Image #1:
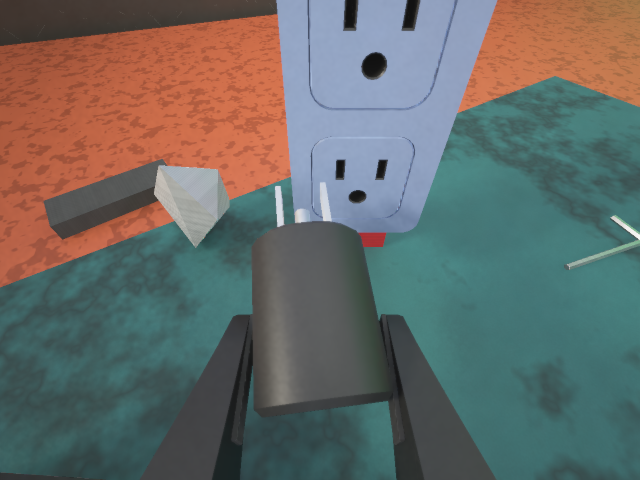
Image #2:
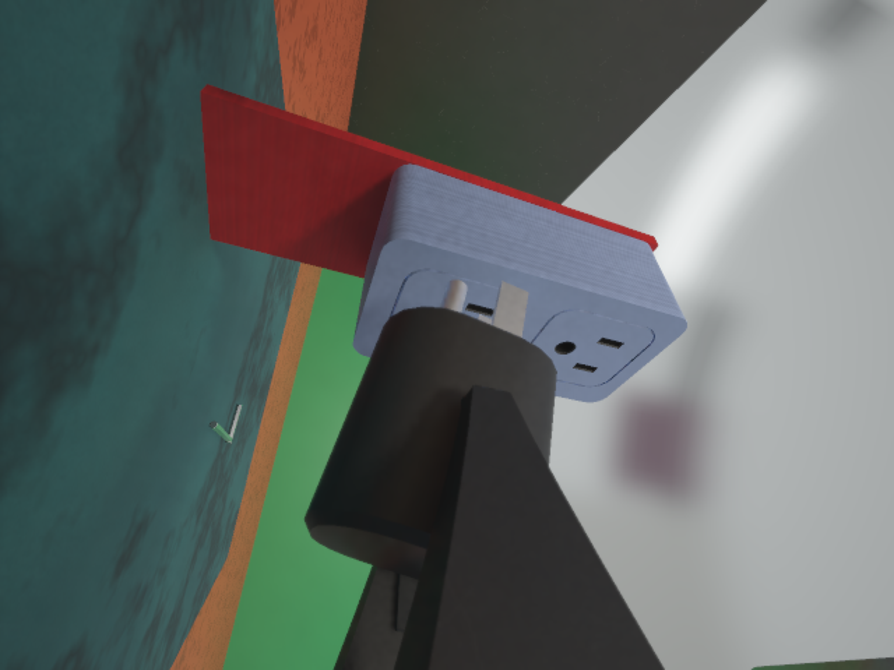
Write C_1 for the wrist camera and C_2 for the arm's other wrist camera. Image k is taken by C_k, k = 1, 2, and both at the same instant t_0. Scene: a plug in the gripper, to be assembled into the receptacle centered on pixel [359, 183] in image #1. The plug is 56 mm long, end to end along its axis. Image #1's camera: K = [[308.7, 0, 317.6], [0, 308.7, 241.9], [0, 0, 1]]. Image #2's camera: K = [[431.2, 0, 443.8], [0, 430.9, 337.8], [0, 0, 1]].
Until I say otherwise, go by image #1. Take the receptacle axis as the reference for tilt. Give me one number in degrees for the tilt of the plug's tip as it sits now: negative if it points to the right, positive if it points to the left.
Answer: +5.9°
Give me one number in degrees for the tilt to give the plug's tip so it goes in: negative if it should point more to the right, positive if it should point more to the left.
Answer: -5.9°
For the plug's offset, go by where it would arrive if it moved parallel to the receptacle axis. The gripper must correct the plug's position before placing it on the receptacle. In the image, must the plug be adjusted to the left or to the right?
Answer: To the right
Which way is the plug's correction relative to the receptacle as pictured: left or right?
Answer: Right
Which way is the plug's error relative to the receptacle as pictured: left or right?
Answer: Left
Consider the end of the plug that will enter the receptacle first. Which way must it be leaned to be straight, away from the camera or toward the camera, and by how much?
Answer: Away from the camera, 12.0°
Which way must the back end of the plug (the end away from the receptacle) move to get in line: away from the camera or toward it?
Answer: Toward it
